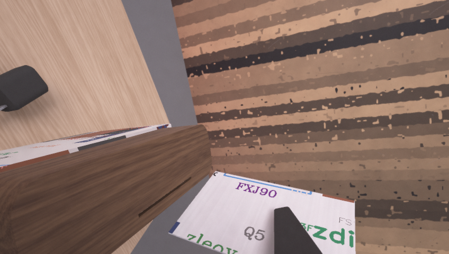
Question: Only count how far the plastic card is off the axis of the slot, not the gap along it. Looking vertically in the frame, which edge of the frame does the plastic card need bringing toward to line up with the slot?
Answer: The top edge
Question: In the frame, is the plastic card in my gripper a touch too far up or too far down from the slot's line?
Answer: down
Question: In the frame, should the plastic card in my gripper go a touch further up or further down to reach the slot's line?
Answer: up
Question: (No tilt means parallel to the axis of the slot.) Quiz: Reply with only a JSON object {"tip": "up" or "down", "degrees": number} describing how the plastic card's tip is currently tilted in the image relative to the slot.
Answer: {"tip": "up", "degrees": 11.7}
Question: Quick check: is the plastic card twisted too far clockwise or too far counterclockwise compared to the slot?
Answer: counterclockwise
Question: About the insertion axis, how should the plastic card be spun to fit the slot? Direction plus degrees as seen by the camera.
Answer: CW 17.1°
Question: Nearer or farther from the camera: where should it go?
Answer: nearer
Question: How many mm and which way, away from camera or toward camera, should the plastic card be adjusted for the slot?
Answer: 7 mm toward the camera.
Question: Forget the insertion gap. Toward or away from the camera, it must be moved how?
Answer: Toward the camera
